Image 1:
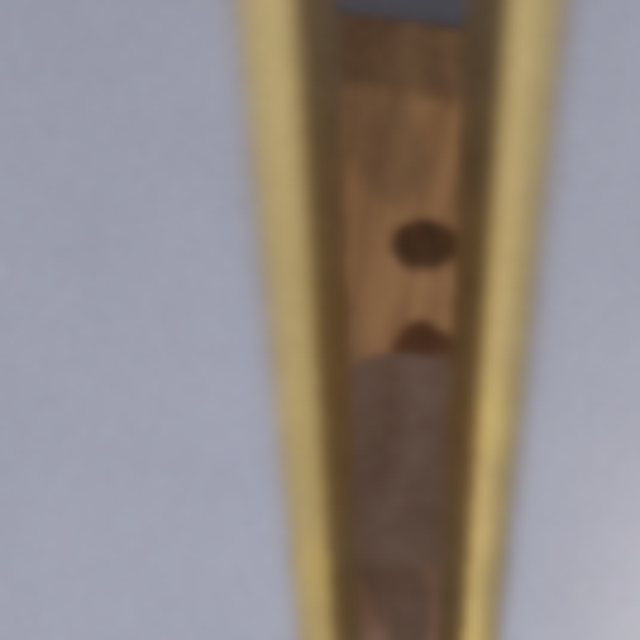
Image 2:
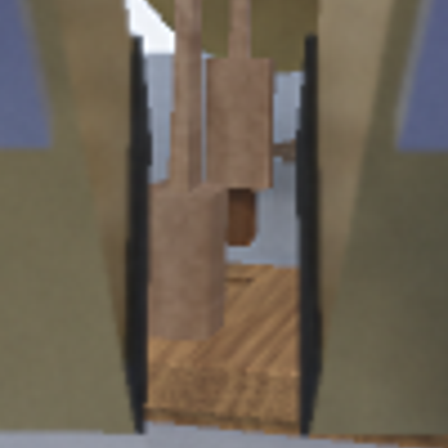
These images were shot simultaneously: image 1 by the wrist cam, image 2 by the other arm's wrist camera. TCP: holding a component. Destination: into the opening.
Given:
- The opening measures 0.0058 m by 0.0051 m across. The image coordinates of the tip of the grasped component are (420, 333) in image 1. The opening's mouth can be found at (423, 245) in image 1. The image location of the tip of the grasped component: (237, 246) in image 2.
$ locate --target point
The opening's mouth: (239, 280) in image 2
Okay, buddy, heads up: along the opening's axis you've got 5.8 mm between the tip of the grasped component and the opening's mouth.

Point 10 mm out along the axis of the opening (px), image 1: (424, 353)
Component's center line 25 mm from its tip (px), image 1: (411, 592)
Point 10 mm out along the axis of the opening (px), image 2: (241, 216)
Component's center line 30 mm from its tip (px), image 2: (240, 46)
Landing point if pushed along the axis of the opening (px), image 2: (236, 284)
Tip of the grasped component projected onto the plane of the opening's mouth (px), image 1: (420, 272)

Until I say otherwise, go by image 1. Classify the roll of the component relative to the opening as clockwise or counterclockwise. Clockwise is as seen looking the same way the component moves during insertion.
Counterclockwise

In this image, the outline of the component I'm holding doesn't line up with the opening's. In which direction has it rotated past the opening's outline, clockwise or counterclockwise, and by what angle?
Counterclockwise, 8.6°.

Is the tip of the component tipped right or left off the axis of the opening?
Right

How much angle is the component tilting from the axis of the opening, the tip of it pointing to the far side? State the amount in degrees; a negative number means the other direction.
7.1

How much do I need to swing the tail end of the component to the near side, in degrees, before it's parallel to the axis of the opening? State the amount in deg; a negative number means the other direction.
-7.1

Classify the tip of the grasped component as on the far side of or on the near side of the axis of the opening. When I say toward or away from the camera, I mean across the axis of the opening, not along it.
Far side

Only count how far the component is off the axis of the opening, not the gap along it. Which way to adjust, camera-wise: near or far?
Near.

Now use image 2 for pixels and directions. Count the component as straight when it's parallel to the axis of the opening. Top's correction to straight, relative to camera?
7.2° toward the camera.

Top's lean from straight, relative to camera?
7.2° away from the camera.
